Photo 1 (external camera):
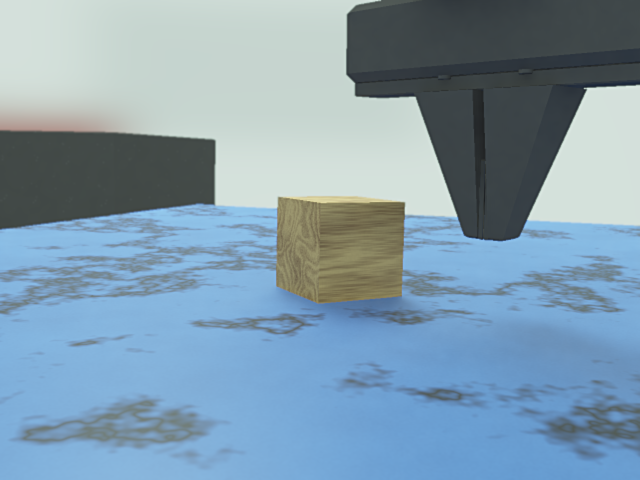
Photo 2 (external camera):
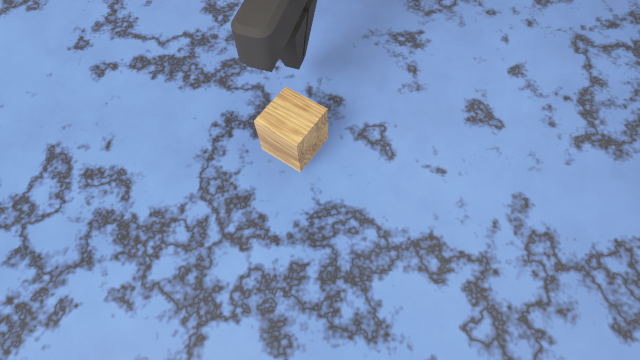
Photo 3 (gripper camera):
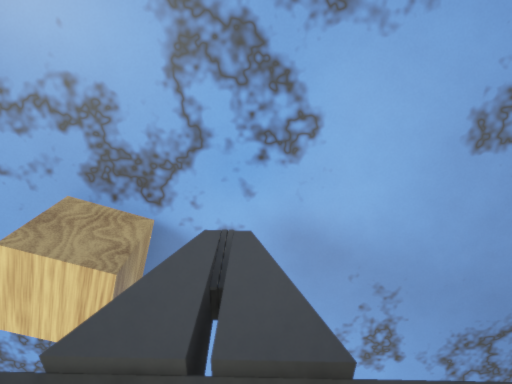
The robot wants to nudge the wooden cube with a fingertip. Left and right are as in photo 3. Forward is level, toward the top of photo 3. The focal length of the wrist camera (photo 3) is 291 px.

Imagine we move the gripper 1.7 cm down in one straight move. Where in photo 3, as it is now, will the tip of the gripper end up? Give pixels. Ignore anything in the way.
(232, 221)

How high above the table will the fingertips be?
1.1 cm

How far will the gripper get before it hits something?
All the way

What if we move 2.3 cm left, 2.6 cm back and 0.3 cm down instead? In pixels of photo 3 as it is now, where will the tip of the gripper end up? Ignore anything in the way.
(176, 290)
